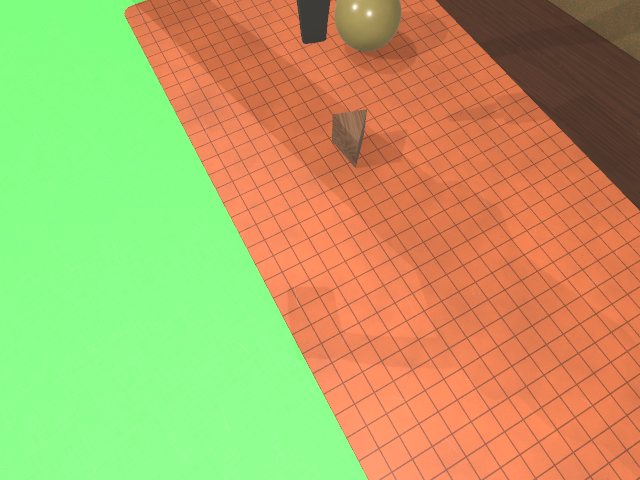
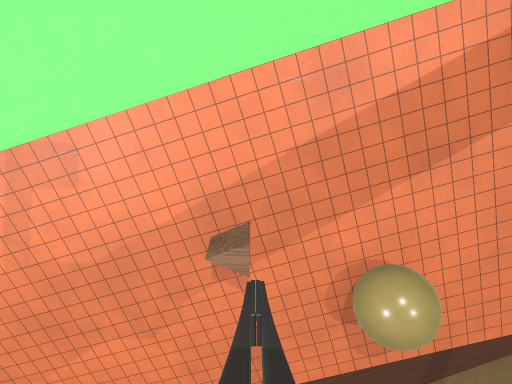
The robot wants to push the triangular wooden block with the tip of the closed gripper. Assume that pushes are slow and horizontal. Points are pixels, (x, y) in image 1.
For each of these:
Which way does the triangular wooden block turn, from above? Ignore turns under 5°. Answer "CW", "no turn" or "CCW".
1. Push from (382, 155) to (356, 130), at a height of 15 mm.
CCW
